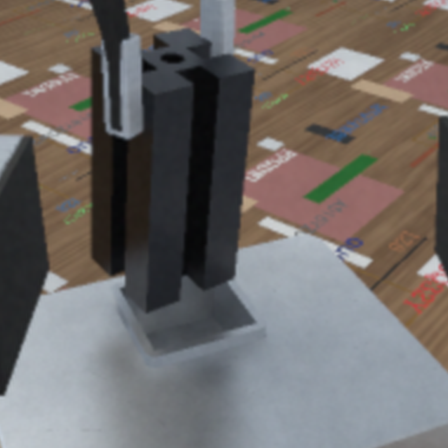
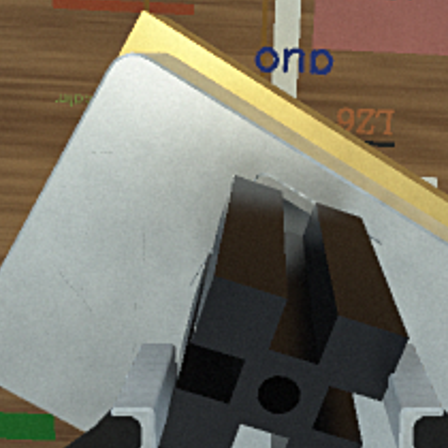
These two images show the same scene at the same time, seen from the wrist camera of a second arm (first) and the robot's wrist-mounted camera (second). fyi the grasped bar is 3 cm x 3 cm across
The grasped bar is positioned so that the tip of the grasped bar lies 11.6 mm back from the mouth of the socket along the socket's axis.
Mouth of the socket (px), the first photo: (186, 305)
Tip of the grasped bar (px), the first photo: (162, 267)
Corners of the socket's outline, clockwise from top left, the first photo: (118, 288), (214, 265), (257, 323), (154, 350)
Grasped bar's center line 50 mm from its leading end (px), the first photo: (169, 114)
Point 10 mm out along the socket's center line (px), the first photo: (186, 277)
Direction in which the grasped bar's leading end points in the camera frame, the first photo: [-0.08, 0.86, 0.51]
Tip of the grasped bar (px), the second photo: (276, 257)
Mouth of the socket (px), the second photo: (285, 273)
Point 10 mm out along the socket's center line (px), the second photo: (285, 285)
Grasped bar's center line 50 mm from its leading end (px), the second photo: (278, 349)
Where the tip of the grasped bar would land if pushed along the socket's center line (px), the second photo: (276, 245)
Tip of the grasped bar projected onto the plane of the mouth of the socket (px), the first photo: (162, 300)
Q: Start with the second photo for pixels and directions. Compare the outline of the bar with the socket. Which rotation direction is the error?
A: Counterclockwise
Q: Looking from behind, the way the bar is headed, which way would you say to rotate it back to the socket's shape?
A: Clockwise.
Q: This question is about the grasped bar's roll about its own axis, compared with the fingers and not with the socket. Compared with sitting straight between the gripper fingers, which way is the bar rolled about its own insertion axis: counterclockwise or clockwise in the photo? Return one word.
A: clockwise
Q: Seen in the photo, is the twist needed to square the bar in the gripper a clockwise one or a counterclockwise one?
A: It's a counterclockwise twist.
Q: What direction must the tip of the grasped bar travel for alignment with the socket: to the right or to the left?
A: Right
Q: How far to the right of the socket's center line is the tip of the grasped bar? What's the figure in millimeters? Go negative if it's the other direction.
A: -2.1
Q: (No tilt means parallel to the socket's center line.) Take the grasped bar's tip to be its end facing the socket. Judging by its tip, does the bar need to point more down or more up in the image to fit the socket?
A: down
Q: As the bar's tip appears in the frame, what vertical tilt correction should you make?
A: Tip tilted down
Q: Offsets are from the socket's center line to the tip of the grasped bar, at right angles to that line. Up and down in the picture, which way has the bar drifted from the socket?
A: Up
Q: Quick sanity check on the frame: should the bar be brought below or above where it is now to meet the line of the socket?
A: Below
